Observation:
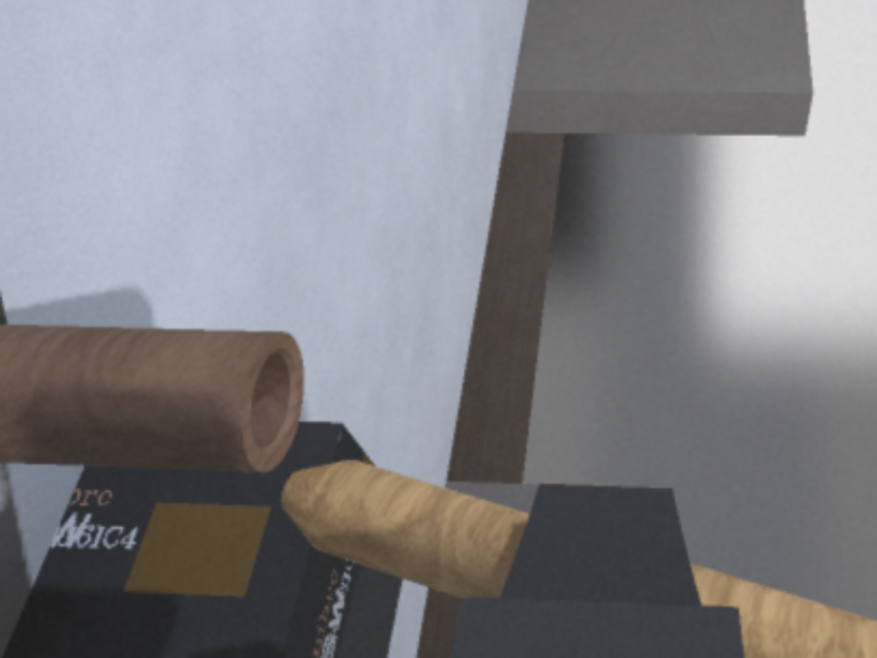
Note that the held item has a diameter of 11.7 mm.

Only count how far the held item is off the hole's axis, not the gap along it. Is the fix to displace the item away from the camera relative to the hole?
No

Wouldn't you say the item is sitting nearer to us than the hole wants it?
No

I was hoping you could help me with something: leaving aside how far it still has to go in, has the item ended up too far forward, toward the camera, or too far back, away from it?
back

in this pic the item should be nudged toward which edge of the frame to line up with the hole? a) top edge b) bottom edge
a

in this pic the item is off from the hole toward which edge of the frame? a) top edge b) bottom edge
b

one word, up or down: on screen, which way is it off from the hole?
down

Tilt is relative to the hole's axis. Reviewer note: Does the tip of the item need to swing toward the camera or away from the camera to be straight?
The tip needs to swing 9° toward the camera.

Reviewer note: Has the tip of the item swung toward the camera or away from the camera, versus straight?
The tip has swung 9° away from the camera.

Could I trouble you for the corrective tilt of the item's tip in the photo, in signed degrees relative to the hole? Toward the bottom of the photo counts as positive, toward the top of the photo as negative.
+13°
